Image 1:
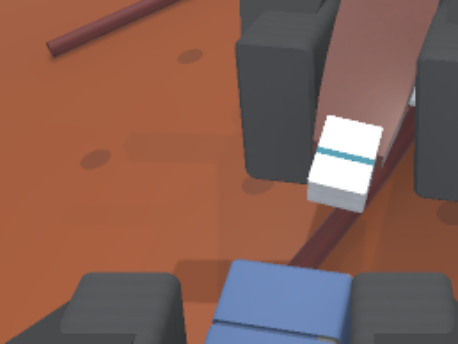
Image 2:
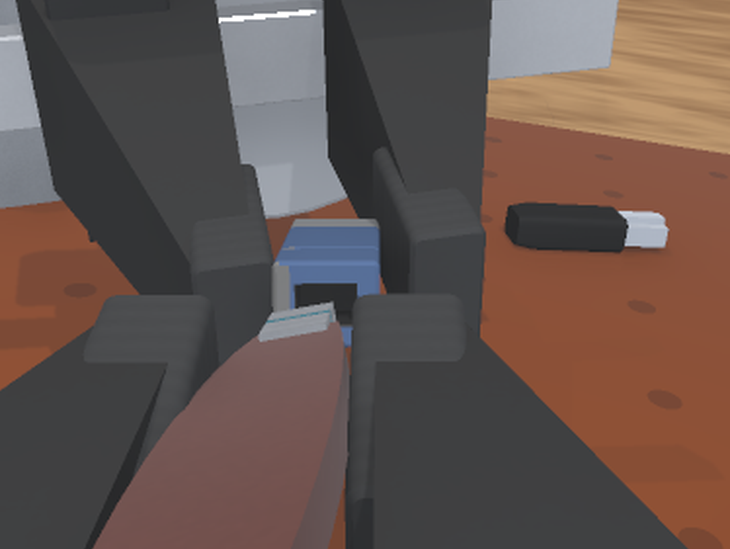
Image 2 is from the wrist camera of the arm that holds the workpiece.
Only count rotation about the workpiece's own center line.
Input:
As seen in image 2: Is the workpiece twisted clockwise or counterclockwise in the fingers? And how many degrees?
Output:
10 degrees counterclockwise

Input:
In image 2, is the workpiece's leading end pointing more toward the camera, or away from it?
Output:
away

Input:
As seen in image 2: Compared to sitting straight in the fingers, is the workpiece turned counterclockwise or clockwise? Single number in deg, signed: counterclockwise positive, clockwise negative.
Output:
10

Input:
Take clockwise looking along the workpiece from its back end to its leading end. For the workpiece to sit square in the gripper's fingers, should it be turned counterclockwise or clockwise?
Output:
clockwise

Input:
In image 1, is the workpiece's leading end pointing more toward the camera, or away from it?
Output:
toward

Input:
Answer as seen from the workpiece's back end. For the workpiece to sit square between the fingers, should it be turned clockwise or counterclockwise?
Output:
clockwise
